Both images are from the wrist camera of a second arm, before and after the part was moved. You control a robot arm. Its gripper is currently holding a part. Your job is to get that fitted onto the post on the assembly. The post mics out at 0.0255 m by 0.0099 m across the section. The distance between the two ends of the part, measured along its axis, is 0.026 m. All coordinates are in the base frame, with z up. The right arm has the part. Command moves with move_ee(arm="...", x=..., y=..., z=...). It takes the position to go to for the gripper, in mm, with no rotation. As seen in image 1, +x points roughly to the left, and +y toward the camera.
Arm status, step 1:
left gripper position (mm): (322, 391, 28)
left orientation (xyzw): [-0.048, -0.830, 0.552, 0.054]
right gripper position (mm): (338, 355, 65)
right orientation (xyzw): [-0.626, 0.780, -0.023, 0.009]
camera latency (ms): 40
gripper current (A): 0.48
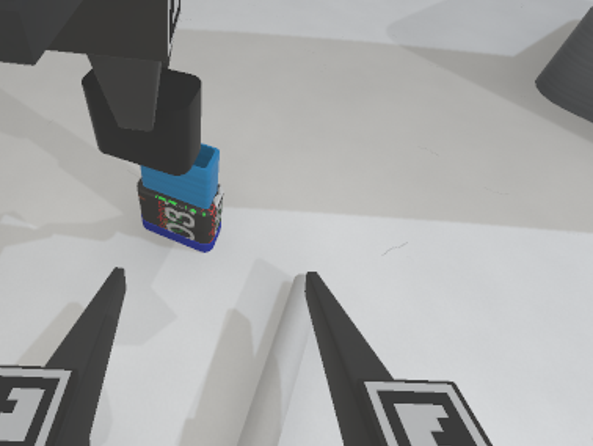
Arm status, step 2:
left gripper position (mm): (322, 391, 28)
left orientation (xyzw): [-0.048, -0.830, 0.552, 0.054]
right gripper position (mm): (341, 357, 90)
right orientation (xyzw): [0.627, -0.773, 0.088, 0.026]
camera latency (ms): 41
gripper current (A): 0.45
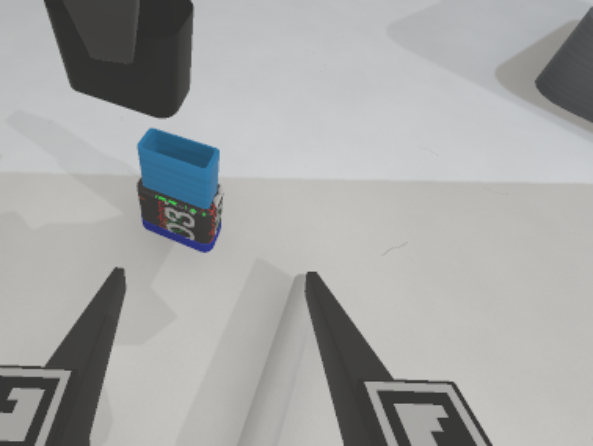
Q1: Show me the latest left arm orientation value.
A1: [-0.048, -0.830, 0.552, 0.054]
